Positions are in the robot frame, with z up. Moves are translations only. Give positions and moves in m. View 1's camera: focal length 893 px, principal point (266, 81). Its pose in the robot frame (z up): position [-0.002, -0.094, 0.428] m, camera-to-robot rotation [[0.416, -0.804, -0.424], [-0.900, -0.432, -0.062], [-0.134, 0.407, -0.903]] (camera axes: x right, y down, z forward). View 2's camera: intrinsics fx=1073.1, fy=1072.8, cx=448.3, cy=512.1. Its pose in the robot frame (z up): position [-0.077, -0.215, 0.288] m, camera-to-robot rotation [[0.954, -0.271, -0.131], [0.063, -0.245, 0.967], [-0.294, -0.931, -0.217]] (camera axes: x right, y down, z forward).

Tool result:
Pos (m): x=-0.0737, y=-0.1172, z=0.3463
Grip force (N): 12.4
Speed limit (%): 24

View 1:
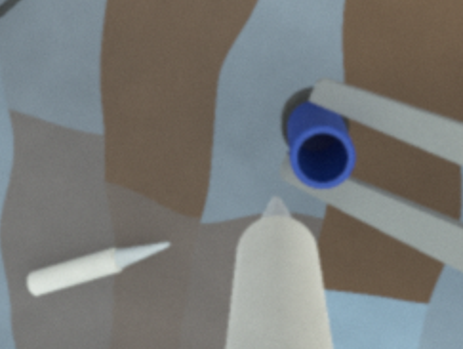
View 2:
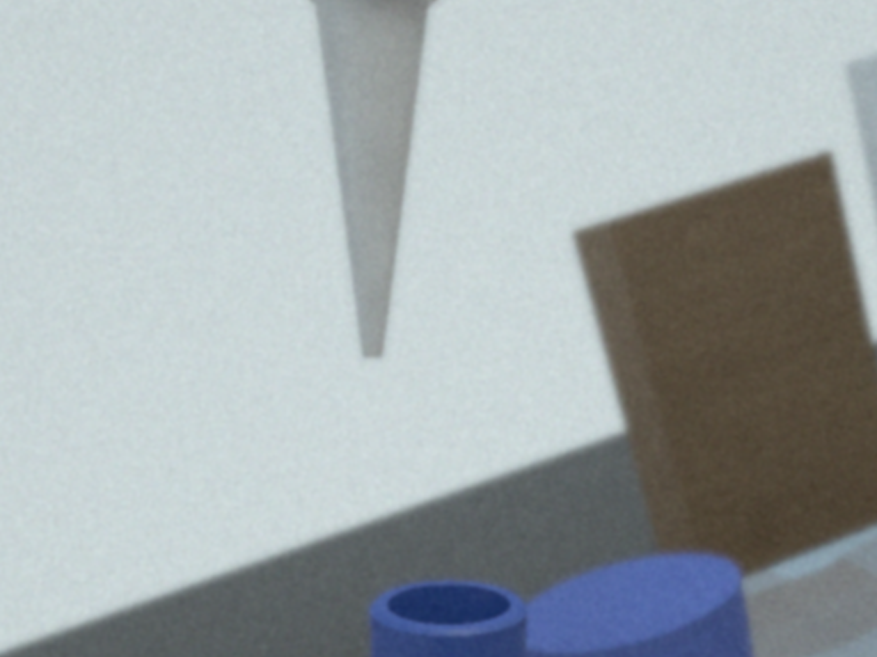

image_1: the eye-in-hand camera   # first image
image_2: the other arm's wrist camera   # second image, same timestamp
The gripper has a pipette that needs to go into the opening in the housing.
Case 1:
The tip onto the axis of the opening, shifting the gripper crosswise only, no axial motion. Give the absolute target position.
x=-0.0665, y=-0.1248, z=0.3441
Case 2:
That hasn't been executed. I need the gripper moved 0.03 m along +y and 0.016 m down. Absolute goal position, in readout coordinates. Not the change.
x=-0.0737, y=-0.0872, z=0.3303
